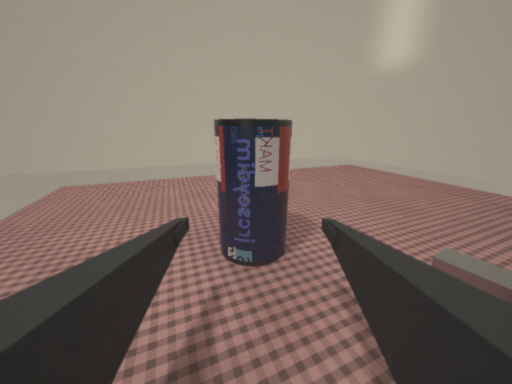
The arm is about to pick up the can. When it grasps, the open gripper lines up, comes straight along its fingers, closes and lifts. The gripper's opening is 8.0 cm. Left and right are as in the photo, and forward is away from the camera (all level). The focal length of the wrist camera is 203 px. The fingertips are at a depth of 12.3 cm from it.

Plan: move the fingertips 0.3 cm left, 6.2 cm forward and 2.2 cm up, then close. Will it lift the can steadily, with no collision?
Yes.

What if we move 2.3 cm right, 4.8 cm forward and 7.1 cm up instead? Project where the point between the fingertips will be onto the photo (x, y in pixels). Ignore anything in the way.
(288, 105)

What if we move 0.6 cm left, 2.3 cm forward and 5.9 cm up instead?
(246, 121)

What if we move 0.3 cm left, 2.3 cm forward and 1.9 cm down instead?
(251, 231)

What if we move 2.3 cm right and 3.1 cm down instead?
(290, 267)
